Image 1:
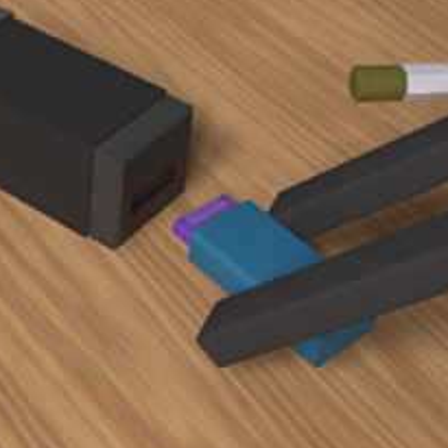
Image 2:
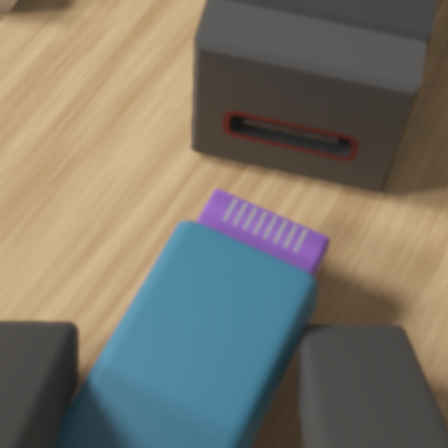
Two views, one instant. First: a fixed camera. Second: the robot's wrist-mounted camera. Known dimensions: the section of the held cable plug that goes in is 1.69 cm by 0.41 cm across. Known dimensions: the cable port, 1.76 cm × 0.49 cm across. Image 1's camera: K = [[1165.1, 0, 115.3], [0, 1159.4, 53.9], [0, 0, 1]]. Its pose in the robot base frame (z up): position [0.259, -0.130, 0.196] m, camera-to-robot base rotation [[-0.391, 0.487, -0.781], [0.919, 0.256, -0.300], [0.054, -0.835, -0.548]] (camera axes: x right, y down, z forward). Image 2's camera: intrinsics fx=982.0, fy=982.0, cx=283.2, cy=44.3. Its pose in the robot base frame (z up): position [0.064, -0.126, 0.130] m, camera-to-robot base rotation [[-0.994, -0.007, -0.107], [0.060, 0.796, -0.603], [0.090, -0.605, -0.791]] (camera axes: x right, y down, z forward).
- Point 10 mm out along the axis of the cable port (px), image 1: (187, 206)
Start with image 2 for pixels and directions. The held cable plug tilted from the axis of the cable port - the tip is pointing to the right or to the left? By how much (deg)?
Right, 13°
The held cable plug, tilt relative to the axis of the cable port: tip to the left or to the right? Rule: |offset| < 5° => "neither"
Right
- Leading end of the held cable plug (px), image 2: (271, 218)
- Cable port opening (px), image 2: (289, 135)
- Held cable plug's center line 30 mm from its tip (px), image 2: (161, 428)
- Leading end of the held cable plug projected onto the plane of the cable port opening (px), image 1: (154, 189)
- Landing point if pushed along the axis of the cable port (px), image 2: (290, 136)
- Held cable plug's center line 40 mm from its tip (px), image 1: (321, 312)
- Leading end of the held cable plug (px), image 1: (198, 212)
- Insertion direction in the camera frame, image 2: [0.19, -0.77, 0.61]
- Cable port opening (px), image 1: (154, 188)
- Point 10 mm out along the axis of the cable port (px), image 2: (275, 197)
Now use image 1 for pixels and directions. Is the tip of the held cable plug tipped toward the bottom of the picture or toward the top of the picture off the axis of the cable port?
Up
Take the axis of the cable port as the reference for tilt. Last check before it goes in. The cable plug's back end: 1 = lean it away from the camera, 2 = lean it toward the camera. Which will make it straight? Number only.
1
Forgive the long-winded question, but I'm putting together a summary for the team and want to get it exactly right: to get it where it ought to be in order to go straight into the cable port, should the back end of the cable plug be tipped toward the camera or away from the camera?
Away
